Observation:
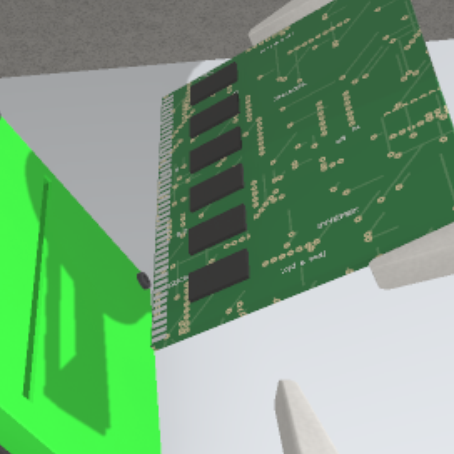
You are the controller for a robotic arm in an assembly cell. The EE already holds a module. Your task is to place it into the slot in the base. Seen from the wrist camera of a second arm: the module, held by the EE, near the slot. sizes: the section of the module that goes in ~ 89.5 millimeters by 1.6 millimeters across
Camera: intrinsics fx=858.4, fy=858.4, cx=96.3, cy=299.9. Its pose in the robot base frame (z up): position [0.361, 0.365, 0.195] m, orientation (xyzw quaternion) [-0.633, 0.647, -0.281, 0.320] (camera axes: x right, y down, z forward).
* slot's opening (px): (39, 270)
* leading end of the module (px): (158, 207)
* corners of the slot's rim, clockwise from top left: (45, 179), (50, 184), (31, 394), (25, 388)
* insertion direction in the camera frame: [-0.80, 0.46, 0.38]
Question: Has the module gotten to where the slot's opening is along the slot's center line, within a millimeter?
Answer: no
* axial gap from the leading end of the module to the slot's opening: 35.8 mm
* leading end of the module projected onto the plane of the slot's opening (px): (43, 275)
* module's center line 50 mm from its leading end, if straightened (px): (346, 94)
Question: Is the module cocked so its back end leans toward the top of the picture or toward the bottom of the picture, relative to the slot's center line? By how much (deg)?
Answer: down, 4°
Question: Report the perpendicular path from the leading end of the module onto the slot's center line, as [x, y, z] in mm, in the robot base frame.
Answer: [0.4, 0.9, 1.4]
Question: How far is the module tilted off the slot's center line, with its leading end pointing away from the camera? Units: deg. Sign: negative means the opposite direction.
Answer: 7
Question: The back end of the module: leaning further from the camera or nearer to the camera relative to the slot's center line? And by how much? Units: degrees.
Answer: nearer, 7°
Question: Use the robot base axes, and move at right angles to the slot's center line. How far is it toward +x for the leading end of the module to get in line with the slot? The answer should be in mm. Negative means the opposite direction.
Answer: 0.4
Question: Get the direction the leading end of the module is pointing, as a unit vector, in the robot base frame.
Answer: [0.14, 0.83, -0.54]
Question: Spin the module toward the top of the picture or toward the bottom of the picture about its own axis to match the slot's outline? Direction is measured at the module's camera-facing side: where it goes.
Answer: up
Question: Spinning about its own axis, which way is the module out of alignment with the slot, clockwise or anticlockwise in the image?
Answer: It's out anticlockwise.
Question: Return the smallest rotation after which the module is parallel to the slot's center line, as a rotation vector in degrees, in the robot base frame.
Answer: [0, 4, 7]
